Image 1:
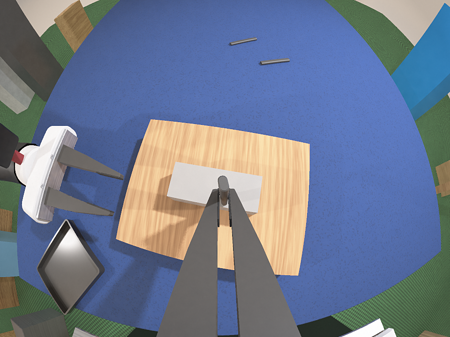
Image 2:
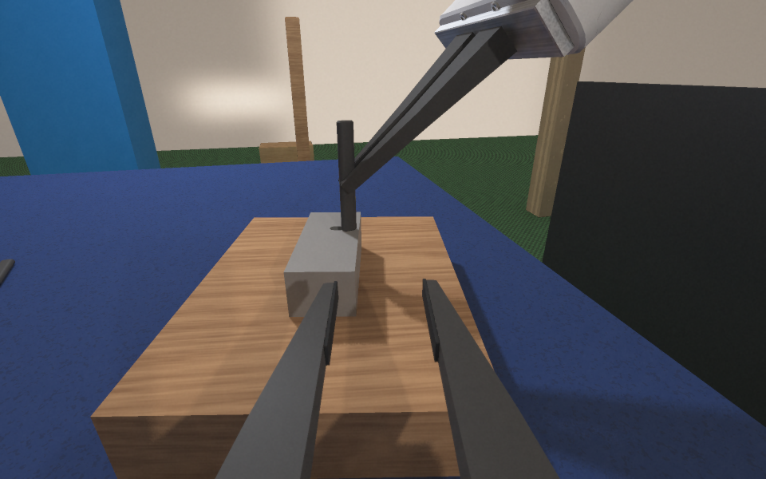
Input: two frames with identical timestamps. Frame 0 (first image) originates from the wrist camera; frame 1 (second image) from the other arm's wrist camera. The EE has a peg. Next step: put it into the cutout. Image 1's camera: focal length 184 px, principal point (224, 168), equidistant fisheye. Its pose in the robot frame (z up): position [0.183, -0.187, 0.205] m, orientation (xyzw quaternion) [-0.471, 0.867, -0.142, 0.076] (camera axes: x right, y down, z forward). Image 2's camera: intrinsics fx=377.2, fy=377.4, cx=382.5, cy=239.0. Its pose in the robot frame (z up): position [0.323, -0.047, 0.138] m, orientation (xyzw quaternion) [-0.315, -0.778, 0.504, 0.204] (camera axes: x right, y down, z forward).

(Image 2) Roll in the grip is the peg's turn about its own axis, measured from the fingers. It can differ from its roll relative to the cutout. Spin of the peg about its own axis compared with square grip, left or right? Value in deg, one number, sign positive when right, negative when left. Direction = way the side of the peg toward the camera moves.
12

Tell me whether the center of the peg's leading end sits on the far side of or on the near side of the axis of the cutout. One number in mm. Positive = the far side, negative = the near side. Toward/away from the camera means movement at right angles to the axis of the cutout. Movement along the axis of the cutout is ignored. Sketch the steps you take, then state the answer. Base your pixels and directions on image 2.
Lower end at (349, 229), cutout at (338, 228)
Gap along the axis ≈ 0.1 mm
Pushed straight in, it lands at (349, 229)
Its miss has a component of 2.2 px to the near side
Scale that way ≈ 0.68 px/mm
Offset = 2.2 / 0.68 = 3.2 mm
Answer: -3.2

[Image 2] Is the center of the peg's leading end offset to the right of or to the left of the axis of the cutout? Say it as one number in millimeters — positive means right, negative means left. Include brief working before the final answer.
Lower end at (349, 229), cutout at (338, 228)
Gap along the axis ≈ 0.1 mm
Pushed straight in, it lands at (349, 229)
Its miss has a component of 10.9 px right
Scale that way ≈ 1.8 px/mm
Offset = 10.9 / 1.8 = 6.1 mm
Answer: 6.1

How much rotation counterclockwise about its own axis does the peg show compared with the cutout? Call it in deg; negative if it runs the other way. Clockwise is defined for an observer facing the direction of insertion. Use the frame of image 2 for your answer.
23
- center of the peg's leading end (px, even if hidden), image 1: (223, 200)
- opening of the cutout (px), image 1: (228, 193)
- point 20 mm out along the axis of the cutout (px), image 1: (228, 188)
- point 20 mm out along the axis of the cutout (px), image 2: (336, 193)
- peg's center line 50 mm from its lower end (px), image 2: (345, 137)
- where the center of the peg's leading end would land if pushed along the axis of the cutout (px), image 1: (223, 200)

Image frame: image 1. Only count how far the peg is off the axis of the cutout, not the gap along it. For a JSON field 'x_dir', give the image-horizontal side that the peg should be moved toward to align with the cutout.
right

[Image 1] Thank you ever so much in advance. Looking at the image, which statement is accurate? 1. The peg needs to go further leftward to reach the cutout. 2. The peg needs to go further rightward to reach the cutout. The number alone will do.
2
